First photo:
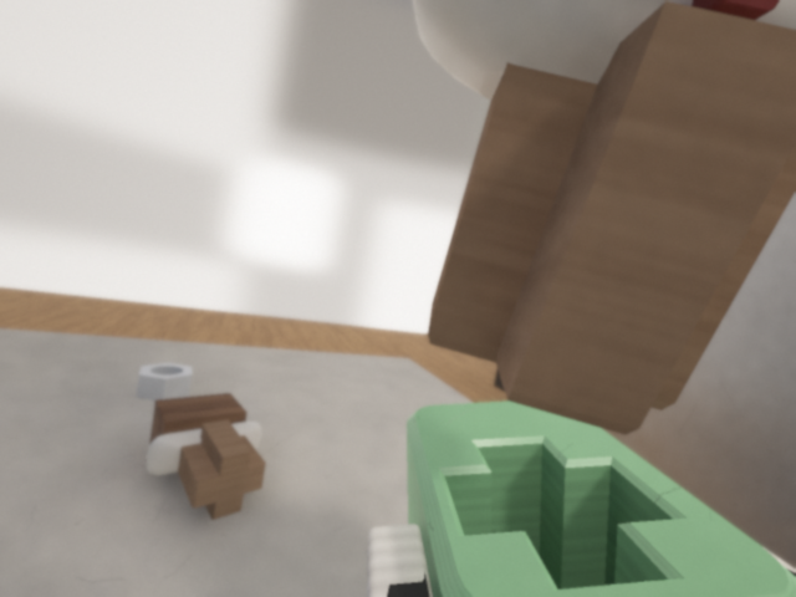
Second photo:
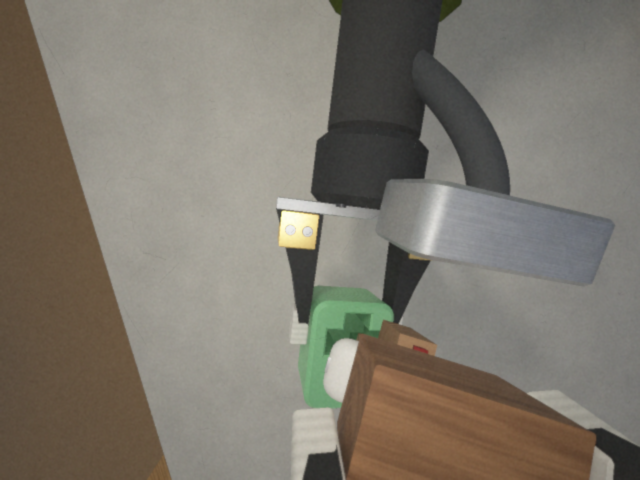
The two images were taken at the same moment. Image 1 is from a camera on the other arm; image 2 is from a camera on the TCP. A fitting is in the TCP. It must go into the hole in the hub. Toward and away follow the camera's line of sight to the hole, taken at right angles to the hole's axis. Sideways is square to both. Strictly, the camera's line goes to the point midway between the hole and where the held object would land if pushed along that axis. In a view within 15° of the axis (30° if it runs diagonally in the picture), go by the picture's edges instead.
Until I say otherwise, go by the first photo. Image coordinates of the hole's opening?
(548, 489)
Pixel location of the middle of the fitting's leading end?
(531, 356)
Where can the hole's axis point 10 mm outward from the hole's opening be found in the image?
(549, 429)
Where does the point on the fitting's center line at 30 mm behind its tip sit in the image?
(630, 112)
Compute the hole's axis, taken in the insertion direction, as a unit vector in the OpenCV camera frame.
[0.02, 0.99, 0.11]
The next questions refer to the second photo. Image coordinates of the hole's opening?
(355, 343)
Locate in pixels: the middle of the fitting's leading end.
(387, 356)
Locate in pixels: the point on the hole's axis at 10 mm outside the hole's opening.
(362, 353)
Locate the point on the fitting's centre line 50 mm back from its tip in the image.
(426, 412)
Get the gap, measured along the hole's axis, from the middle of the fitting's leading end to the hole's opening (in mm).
23.6 mm
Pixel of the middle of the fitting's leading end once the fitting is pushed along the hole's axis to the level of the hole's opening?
(368, 332)
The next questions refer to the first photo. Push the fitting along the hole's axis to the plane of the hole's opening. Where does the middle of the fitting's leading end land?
(528, 519)
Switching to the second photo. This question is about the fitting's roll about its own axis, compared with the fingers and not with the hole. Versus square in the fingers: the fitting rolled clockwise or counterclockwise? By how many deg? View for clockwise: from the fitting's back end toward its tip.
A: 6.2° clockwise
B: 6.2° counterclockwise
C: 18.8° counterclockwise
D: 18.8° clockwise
D
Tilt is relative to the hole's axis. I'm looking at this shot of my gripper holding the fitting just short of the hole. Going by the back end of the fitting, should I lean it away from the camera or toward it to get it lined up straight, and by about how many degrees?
Away from the camera, 18.6°
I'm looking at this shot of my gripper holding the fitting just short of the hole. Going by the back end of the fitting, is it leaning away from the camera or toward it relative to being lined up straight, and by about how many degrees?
Toward the camera, 18.6°
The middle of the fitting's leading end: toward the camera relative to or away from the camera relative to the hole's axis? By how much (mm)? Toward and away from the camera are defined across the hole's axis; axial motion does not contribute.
Toward, 0.4 mm
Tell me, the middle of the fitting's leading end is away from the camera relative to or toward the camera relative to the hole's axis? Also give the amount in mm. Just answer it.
Toward, 0.4 mm
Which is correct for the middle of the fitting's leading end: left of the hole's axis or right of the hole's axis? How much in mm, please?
Right, 8.3 mm
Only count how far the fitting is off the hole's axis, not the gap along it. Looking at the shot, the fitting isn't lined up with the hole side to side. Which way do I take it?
Left
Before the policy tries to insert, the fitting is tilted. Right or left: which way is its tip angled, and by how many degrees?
Right, 2.6 degrees
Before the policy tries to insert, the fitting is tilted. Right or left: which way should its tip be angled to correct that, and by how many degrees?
Left, 2.6 degrees
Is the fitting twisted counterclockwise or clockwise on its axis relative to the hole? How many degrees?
Clockwise, 10.8°
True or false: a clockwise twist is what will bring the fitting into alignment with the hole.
False
